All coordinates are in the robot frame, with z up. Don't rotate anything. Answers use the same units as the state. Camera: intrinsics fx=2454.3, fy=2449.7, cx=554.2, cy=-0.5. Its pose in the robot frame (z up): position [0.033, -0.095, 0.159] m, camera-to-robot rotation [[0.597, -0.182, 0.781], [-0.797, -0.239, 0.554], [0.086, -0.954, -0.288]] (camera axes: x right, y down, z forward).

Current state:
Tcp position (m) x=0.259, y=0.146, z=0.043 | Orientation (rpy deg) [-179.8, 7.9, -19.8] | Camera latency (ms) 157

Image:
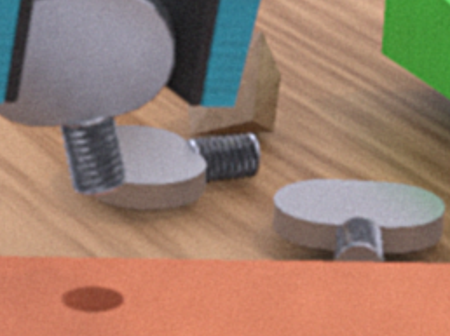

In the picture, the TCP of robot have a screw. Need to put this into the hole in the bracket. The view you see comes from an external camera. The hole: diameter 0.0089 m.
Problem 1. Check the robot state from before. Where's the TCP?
x=0.259, y=0.146, z=0.043
